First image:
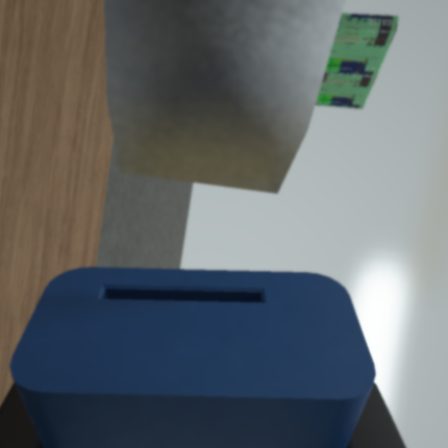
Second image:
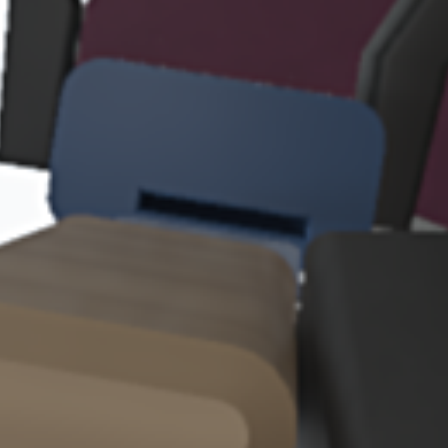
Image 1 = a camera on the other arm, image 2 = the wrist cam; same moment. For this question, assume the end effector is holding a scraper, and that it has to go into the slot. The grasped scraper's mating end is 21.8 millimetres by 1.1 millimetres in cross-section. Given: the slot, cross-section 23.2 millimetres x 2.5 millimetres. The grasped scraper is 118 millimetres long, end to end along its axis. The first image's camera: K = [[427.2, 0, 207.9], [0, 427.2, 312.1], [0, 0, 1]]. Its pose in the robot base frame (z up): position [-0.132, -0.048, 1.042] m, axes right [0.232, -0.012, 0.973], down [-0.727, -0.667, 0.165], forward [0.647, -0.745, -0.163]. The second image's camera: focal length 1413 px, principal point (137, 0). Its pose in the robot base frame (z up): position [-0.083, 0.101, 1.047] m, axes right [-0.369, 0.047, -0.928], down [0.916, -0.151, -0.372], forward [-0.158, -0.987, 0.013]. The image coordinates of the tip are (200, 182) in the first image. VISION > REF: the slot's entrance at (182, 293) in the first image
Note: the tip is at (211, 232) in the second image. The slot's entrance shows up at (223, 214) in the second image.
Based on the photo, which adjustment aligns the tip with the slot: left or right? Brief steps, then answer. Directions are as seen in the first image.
Tip at (200, 182), slot at (182, 293)
Gap along the axis ≈ 16.7 mm
Pushed straight in, it lands at (199, 290)
Its miss has a component of 17.1 px right
Scale that way ≈ 6.84 px/mm
Offset = 17.1 / 6.84 = 2.5 mm
Answer: Left

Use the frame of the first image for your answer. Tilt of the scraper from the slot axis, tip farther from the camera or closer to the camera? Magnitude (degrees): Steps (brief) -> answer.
If it were straight, the scraper would be seen about 65° from end-on
It's seen about 64° from end-on
Its rear end leans 65 - 64 = 1° closer to the camera, so its tip points farther from the camera
Answer: Farther, 1°

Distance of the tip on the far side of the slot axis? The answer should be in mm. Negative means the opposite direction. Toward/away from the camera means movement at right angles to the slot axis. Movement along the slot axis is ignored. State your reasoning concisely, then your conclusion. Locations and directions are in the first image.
Tip at (200, 182), slot at (182, 293)
Gap along the axis ≈ 16.7 mm
Pushed straight in, it lands at (199, 290)
Its miss has a component of 3.0 px farther from the camera
Scale that way ≈ 4.29 px/mm
Offset = 3.0 / 4.29 = 0.7 mm
Answer: 0.7

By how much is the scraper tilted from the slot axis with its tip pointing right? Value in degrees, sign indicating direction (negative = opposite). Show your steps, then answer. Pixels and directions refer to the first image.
Tip at (200, 182)
10 mm back along its center line: (211, 94)
If it were straight, that would be at (200, 92)
The difference has a component of 11.1 px right
At about 9.48 px/mm, that's 11.1 / 9.48 = 1.2 mm
Its rear end leans asin(1.2 / 10) = 7° that way, so its tip points left
Answer: -7
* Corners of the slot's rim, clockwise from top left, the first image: (104, 286), (261, 289), (262, 300), (101, 297)
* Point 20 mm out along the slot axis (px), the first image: (178, 157)
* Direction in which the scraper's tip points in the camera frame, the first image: [-0.14, 0.72, 0.68]
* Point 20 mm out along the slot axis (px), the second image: (233, 232)
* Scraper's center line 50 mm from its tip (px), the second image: (178, 272)
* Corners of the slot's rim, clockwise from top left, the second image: (141, 191), (309, 219), (306, 237), (138, 210)
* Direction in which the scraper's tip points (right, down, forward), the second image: [0.11, 0.09, 0.99]
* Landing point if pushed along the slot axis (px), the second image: (205, 217)
